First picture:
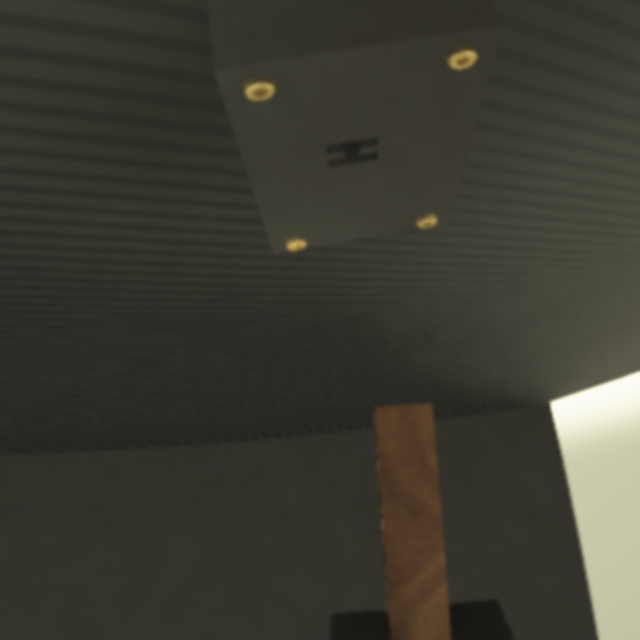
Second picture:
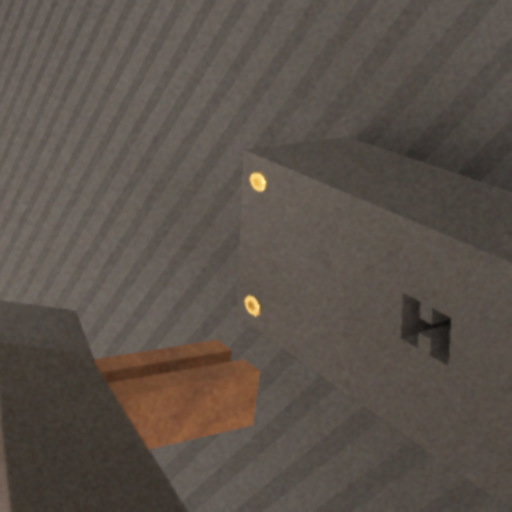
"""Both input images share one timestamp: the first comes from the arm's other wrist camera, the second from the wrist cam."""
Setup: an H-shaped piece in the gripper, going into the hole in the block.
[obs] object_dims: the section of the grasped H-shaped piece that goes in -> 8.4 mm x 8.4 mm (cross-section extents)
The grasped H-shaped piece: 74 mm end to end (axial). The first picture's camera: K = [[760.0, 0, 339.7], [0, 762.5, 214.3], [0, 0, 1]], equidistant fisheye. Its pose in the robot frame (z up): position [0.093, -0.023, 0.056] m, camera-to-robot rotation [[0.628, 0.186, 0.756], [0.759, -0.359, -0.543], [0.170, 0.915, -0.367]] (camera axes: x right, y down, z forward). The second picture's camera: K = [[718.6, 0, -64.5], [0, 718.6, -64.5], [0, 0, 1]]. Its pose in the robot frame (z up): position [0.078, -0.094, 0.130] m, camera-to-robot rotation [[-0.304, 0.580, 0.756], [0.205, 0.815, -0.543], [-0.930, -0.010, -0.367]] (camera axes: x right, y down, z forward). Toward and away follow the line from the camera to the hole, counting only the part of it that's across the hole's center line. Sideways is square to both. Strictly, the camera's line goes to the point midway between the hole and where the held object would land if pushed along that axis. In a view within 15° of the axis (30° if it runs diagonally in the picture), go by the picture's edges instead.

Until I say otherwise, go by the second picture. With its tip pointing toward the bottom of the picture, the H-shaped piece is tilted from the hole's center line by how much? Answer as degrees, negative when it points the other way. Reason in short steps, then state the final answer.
Tip at (236, 380)
20 mm back along its center line: (137, 399)
If it were straight, that would be at (131, 409)
The difference has a component of 8.0 px toward the top of the picture
At about 8.28 px/mm, that's 8.0 / 8.28 = 1.0 mm
Its back end leans asin(1.0 / 20) = 3° that way, so its tip points toward the bottom of the picture
Final answer: 3
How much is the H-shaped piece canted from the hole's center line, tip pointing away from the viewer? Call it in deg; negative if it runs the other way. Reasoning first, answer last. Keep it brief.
If it were straight, the H-shaped piece would be seen about 52° from end-on
It's seen about 46° from end-on
Its back end leans 52 - 46 = 6° toward the viewer, so its tip points away from the viewer
Final answer: 6
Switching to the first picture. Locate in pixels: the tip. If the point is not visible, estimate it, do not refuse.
(402, 408)
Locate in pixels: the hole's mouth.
(352, 152)
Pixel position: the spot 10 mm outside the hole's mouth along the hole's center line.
(362, 206)
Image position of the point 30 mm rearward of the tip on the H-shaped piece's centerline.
(416, 603)
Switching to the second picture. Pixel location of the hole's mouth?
(425, 328)
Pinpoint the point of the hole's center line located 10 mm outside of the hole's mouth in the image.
(386, 339)
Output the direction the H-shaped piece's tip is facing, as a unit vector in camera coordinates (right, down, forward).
[0.90, 0.12, 0.42]
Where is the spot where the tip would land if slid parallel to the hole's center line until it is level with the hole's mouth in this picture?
(425, 328)
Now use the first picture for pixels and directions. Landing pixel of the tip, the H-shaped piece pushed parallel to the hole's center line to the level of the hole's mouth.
(351, 153)
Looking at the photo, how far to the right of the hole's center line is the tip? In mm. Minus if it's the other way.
-0.1
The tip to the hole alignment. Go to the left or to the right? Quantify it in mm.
Right, 0.1 mm
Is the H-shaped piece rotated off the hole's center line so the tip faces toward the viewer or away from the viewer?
Away
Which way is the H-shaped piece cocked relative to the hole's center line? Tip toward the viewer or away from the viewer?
Away
